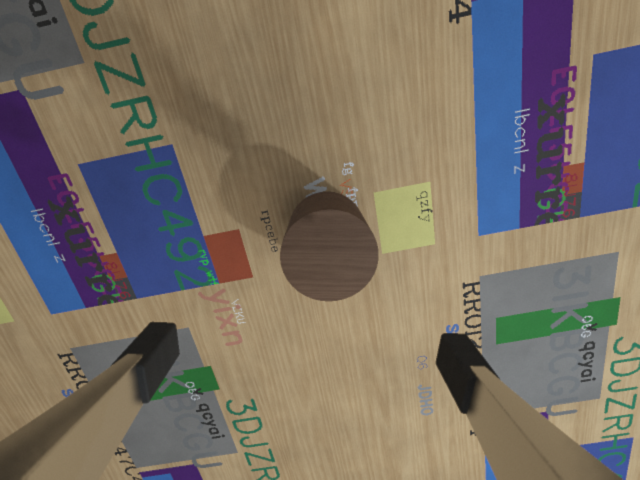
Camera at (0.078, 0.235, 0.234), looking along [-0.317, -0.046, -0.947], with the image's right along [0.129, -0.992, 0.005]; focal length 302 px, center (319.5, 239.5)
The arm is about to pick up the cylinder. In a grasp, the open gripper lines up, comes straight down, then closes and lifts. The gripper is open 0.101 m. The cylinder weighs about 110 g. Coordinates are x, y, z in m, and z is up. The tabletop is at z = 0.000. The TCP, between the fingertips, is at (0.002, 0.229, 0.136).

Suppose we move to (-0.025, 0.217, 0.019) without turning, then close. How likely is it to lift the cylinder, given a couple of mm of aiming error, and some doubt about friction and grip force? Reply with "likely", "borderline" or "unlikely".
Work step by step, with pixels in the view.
Open fingertips: (259, 274) and (388, 280)
Their height above the table: 0.019 m
Way in: clear.
The fingers overlap it by 0.043 m from their tips.
They only catch its edge, so the first finger pushes it aside.
Answer: unlikely
